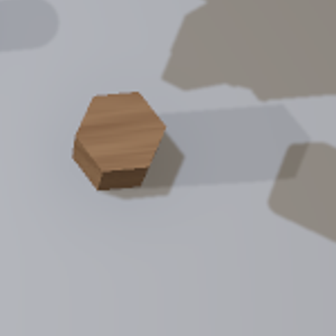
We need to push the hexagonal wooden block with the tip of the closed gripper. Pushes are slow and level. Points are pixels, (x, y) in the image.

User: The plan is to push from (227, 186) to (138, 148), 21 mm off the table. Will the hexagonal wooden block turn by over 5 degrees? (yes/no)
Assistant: no
